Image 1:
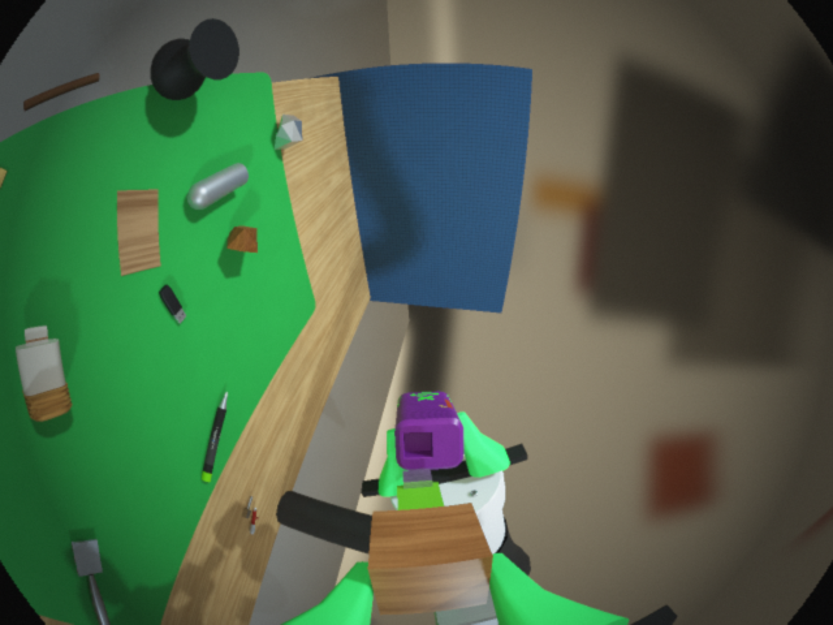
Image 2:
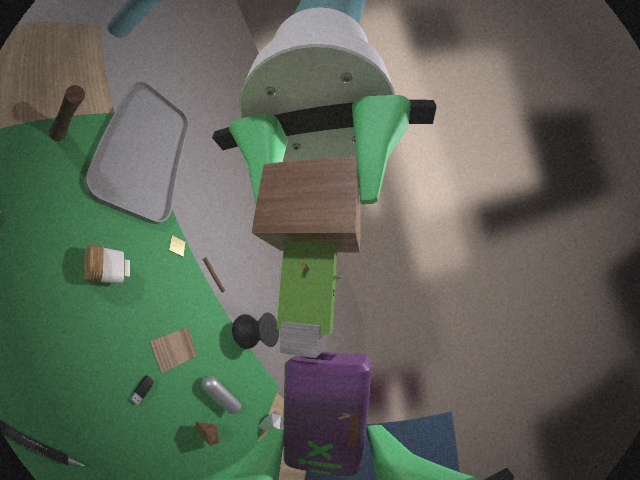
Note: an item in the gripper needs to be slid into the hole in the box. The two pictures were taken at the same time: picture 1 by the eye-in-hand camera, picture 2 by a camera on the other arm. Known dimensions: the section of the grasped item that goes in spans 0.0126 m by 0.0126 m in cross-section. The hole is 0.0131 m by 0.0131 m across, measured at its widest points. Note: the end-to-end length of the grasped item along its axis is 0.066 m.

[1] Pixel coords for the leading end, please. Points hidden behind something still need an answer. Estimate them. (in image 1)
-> (416,480)

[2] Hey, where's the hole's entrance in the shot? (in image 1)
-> (418,445)

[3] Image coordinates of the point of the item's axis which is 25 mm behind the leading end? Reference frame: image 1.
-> (421,512)

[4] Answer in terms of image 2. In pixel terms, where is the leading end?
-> (303,352)

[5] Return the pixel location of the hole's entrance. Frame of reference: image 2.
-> (317,355)

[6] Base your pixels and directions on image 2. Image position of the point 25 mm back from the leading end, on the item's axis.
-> (307,281)

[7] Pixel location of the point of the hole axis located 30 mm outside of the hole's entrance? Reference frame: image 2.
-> (320,285)

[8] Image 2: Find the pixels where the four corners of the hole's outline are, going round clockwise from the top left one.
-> (297,357), (307,351), (336,354), (330,360)

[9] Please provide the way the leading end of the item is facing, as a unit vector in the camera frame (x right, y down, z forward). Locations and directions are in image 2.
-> [-0.07, 0.96, -0.26]

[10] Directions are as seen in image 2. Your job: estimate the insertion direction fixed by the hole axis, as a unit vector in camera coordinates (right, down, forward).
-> [-0.04, 0.95, -0.30]

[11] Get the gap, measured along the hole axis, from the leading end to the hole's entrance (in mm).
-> 4.3

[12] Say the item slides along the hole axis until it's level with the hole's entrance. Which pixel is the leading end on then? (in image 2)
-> (302,363)

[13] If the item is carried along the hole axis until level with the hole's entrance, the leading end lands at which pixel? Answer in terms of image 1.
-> (416,475)

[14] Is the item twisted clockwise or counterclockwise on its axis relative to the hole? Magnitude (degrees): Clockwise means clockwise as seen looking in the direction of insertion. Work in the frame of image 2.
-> 1.7° counterclockwise

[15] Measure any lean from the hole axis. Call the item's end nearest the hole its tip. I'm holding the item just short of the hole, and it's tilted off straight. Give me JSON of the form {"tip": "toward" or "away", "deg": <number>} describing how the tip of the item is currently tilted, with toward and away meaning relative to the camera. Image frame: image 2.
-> {"tip": "away", "deg": 2.3}

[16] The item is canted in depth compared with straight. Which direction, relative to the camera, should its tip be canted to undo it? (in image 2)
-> Toward the camera

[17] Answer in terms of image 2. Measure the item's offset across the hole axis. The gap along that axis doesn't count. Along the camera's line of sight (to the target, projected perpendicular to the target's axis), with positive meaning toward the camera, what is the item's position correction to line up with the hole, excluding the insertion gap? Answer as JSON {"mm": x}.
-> {"mm": -15.7}

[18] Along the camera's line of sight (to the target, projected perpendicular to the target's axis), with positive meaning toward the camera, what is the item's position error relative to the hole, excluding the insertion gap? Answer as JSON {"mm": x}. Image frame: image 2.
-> {"mm": 15.7}

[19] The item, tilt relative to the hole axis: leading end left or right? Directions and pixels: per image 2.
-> left

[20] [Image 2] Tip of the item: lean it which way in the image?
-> Right

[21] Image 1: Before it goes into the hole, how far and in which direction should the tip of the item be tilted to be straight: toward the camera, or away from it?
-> 1.9° away from the camera

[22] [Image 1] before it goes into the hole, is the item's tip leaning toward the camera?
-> yes
